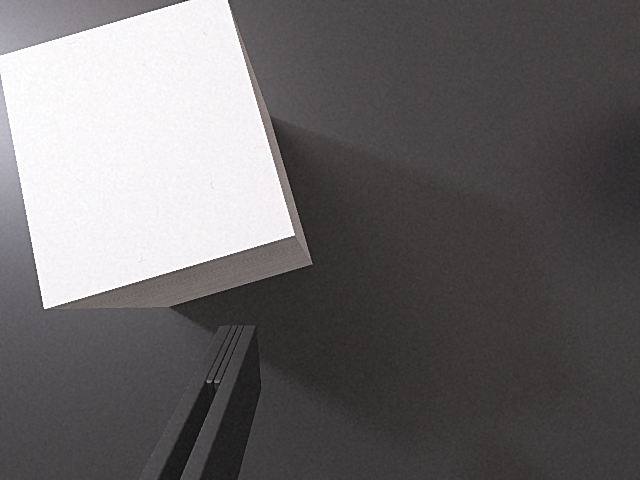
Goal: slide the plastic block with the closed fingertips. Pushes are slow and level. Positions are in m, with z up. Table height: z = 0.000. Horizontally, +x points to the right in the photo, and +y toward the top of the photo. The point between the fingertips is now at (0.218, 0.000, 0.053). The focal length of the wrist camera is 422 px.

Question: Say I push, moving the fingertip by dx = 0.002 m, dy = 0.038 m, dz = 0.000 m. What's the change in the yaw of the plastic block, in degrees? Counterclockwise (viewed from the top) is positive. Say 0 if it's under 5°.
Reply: 23

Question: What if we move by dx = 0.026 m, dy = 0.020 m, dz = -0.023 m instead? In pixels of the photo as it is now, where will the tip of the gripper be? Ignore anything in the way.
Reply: (345, 279)

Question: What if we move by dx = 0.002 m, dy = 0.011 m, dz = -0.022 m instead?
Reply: (265, 309)

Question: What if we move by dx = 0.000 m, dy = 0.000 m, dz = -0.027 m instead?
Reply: (261, 346)
